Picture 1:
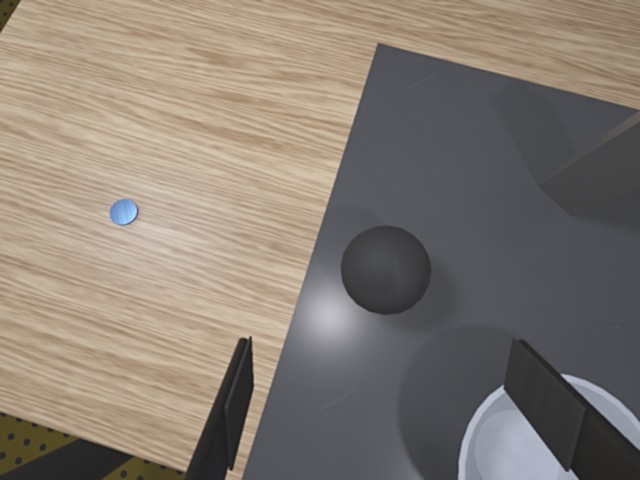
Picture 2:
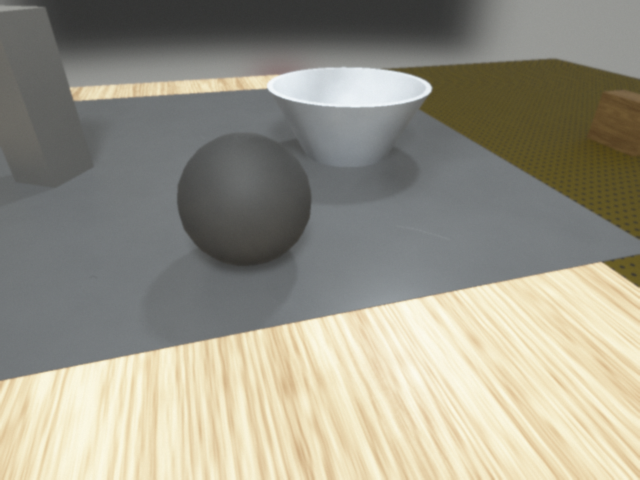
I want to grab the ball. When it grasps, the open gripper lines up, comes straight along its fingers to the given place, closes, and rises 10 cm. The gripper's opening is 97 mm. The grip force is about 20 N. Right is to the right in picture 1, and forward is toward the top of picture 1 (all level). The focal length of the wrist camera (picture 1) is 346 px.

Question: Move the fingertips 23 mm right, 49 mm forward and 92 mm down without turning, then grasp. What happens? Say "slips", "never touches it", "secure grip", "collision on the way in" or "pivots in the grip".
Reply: secure grip

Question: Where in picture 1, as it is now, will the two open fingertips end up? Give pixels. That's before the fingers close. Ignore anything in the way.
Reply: [315, 271] and [458, 273]
